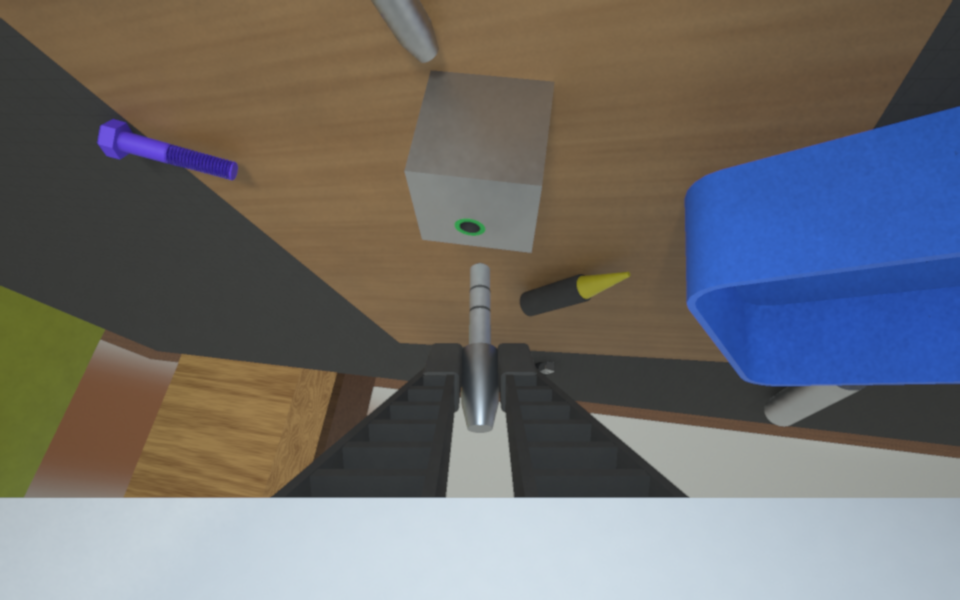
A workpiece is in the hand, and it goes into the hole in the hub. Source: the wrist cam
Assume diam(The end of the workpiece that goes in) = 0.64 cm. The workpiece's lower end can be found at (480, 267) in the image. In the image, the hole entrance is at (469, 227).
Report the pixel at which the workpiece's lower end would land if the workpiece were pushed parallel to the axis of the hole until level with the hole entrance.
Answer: (484, 242)

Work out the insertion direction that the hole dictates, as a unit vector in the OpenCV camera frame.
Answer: [0.15, -0.91, 0.39]

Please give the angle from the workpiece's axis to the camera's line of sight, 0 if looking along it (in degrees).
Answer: 53

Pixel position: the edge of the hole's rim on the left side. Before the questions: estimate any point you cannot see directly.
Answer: (459, 225)

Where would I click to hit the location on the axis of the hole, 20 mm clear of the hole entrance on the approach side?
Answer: (459, 284)

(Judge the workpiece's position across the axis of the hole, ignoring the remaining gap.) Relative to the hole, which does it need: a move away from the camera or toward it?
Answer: toward

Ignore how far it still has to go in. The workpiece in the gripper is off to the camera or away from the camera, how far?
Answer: Away from the camera, 7.9 mm.

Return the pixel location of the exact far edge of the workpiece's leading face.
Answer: (479, 271)

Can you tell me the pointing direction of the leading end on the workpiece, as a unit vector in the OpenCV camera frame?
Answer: [0.00, -0.83, 0.55]

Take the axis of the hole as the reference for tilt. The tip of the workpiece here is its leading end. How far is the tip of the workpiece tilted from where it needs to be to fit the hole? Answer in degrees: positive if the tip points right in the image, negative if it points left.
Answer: -7°

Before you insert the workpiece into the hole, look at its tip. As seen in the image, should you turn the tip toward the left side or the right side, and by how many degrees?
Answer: The right side, 7 degrees

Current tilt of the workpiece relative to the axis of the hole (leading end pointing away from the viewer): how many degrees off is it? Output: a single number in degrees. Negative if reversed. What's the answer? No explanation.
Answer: 11

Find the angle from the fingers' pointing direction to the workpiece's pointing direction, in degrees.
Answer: 43

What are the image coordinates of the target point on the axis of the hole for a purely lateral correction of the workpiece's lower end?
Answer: (465, 253)
